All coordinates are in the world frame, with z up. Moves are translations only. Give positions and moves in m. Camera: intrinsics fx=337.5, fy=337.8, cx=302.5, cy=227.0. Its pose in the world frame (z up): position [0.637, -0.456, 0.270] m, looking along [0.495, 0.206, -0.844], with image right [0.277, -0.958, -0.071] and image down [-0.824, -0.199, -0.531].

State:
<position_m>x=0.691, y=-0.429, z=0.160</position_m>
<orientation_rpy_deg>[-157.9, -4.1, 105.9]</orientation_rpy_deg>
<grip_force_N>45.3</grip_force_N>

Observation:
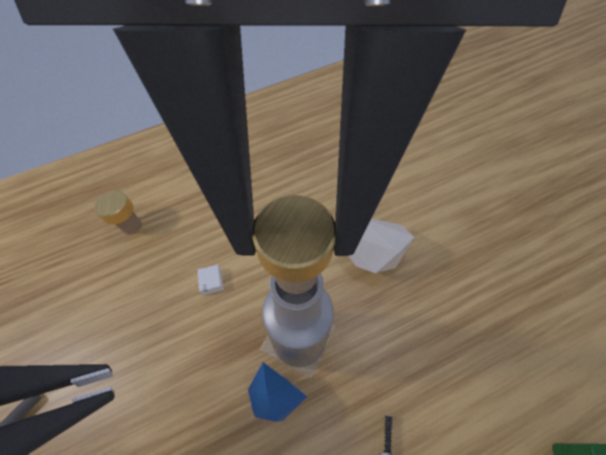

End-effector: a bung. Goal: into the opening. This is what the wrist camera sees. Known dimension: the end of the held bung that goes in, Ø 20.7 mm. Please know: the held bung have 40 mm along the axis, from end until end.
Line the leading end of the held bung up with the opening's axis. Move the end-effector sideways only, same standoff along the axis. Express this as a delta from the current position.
x=0.000, y=0.000, z=0.000
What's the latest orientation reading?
[-157.9, -4.1, 105.9]
